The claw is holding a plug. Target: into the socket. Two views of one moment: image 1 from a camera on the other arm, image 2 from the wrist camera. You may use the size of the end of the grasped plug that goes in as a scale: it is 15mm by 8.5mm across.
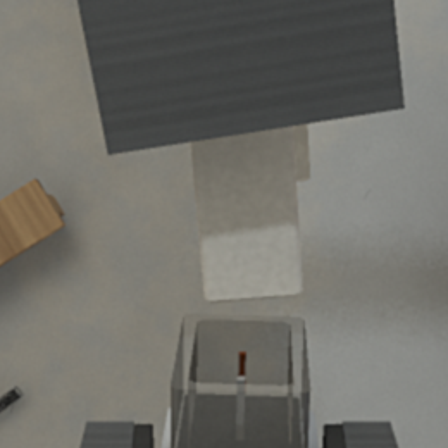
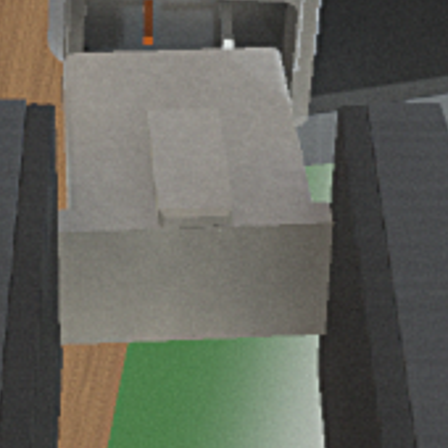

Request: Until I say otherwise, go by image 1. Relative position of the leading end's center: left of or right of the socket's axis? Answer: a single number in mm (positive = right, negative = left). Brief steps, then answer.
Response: Leading end at [251, 268], socket at [242, 350]
Gap along the axis ≈ 7.5 mm
Pushed straight in, it lands at [249, 344]
Its miss has a component of 6.8 px right
Scale that way ≈ 10.79 px/mm
Offset = 6.8 / 10.79 = 0.6 mm
Final answer: 0.6
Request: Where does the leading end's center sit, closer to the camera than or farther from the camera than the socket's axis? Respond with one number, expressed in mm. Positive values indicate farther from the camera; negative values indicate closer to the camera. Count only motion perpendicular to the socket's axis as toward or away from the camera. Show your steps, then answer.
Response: Image 1: leading end at [251, 268], socket at [242, 350]
Image 2: leading end at [171, 97], socket at [188, 52]
Let g be the gap along the axis, d the offset away from image 1's camera, and s the offset to the right in image 1
s ≈ 0.6 mm
In image 1 it looks 7.5 mm out along the axis: 0.93 g + 0.37 d = 7.5
In image 2 it looks -1.4 mm across the axis (right is positive): -1.0 d + 0.09 s = -1.4
Solving: g = 7.5 mm, d = 1.5 mm
Final answer: 1.5
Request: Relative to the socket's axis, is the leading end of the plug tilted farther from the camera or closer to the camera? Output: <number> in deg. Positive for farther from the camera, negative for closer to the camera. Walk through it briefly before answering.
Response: If it were straight, the plug would be seen about 72° from end-on
It's seen about 68° from end-on
Its back end leans 72 - 68 = 4° closer to the camera, so its leading end points farther from the camera
Final answer: 4
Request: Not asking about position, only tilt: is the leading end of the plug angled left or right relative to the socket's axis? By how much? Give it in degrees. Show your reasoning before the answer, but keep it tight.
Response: Leading end at [251, 268]
10 mm back along its center line: [243, 163]
If it were straight, that would be at [254, 161]
The difference has a component of 10.7 px left
At about 11.32 px/mm, that's 10.7 / 11.32 = 0.9 mm
Its back end leans asin(0.9 / 10) = 5° that way, so its leading end points right
Final answer: 5° right
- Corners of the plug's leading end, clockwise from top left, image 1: [204, 243], [292, 236], [303, 296], [204, 304]
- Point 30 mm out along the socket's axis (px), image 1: [250, 19]
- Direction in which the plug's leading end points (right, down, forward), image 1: [0.08, 0.92, 0.37]
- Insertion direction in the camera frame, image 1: [-0.01, 0.95, 0.32]
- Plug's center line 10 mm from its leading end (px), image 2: [182, 190]
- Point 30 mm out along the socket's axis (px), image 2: [201, 308]
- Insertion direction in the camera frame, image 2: [0.00, -0.40, 0.92]
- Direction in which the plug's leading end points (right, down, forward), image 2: [-0.06, -0.48, 0.87]
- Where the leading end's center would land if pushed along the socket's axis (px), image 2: [169, 44]
